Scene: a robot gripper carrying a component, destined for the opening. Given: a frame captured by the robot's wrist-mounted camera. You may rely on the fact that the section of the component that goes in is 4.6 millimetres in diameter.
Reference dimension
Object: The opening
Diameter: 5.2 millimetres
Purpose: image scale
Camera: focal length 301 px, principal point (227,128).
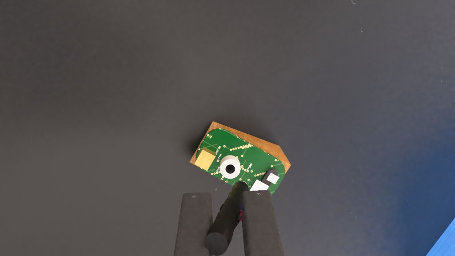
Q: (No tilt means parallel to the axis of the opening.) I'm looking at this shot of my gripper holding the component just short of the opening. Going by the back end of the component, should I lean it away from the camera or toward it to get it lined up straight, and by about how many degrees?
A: Away from the camera, 9.0°
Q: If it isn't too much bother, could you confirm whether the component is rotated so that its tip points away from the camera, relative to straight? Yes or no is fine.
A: Yes
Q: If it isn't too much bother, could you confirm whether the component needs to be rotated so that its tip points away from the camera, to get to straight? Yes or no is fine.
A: No
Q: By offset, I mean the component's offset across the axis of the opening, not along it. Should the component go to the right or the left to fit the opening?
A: It should go to the left.
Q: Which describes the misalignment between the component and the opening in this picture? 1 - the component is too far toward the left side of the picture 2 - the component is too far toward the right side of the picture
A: 2
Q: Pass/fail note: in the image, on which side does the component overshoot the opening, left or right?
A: Right
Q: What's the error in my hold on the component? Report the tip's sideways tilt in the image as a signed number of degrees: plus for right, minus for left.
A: 10.0°
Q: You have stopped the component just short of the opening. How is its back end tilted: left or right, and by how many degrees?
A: Left, 10.0°
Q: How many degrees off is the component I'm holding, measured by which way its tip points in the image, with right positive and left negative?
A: 10.0°
